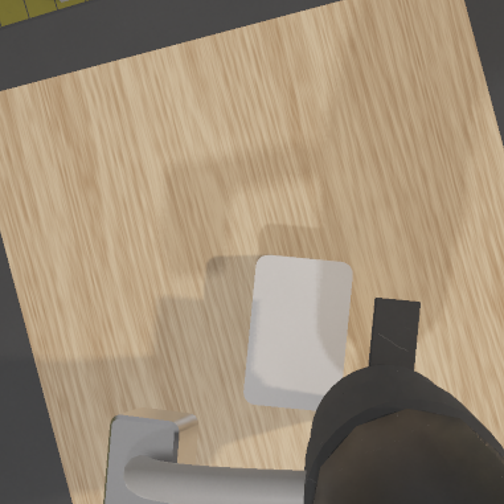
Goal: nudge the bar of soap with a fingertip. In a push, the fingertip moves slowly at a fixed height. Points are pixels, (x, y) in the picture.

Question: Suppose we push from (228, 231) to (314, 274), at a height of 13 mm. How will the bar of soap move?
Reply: It slides, and turns clockwise by about 25° (seen from above).
